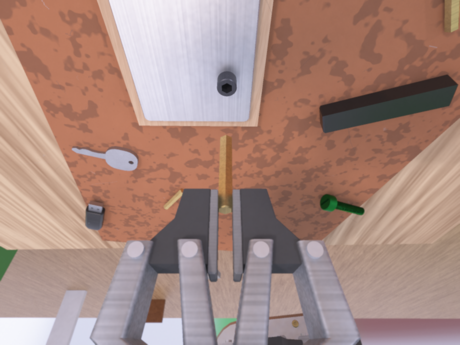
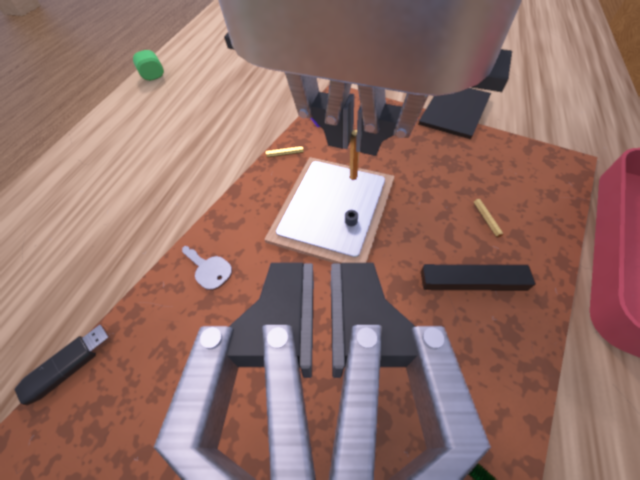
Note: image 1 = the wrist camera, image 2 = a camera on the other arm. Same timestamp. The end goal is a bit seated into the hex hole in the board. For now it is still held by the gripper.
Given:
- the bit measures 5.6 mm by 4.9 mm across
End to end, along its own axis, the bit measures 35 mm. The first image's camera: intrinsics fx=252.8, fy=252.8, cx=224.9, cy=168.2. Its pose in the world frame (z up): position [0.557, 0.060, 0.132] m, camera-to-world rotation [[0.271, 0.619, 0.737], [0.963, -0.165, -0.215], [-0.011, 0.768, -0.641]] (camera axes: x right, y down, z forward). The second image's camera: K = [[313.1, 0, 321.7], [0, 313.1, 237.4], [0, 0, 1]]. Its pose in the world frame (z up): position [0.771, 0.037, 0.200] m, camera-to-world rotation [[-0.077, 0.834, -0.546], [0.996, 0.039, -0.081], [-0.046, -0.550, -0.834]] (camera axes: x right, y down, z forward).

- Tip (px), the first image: [226, 139]
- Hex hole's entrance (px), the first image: [226, 88]
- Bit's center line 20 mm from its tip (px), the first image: [225, 176]
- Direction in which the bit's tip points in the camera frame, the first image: [0.01, -0.77, 0.64]
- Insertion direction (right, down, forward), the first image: [0.01, -0.77, 0.64]
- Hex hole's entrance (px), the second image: [351, 214]
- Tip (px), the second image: [353, 177]
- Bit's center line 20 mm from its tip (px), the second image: [354, 153]
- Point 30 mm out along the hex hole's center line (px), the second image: [352, 186]
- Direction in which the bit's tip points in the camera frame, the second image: [0.05, 0.55, 0.83]
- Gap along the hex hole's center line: 38.4 mm
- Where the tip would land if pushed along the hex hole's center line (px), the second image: [351, 214]
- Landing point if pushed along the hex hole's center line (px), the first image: [226, 88]

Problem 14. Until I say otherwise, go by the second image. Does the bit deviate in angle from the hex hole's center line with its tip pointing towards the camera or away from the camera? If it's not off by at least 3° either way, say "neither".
neither

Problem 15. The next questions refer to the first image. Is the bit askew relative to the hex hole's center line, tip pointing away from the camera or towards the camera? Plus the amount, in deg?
0°
